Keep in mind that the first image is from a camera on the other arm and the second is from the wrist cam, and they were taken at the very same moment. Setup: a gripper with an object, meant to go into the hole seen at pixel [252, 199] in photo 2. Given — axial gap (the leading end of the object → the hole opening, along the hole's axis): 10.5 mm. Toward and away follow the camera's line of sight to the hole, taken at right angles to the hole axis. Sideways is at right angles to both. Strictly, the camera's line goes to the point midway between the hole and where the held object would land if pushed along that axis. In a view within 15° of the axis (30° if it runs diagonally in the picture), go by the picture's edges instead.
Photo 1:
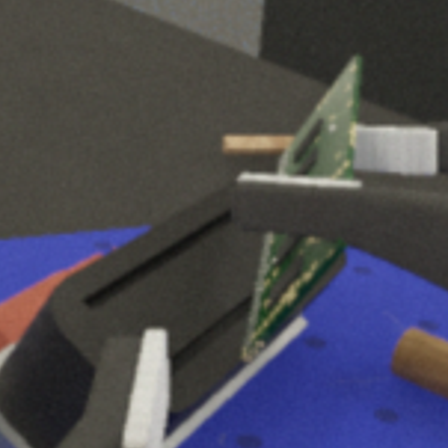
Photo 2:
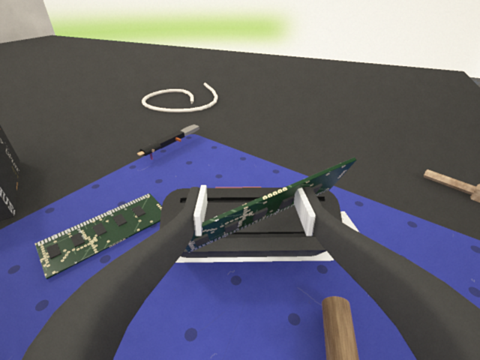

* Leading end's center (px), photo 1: (266, 245)
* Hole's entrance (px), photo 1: (192, 239)
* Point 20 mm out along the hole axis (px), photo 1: (239, 179)
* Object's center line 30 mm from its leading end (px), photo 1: (343, 147)
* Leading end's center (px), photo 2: (262, 218)
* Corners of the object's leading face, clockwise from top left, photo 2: (191, 248), (325, 188), (327, 191), (192, 251)
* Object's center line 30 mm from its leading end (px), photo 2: (271, 197)
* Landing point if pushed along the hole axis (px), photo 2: (260, 223)
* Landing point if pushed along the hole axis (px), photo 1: (241, 274)
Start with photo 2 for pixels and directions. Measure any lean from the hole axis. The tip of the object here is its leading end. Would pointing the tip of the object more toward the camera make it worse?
Yes
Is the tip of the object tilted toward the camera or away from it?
toward
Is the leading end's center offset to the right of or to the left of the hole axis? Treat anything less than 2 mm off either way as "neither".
Right
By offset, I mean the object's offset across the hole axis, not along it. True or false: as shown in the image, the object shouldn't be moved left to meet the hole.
False
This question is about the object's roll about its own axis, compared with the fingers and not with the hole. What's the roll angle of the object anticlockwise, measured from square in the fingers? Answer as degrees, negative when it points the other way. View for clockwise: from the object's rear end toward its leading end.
24.5
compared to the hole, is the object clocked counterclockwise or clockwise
counterclockwise
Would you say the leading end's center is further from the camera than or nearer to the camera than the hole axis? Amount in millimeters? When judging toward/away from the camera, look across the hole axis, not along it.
Nearer, 11.5 mm
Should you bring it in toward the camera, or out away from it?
Out away from it
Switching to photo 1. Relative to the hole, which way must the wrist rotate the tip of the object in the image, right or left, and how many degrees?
Left, 1.9 degrees
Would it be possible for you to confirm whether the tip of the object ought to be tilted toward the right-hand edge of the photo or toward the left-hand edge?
It ought to be tilted toward the left-hand edge.
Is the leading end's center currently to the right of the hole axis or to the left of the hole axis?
Right
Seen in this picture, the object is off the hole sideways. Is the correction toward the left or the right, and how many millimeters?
Toward the left, 13.8 mm
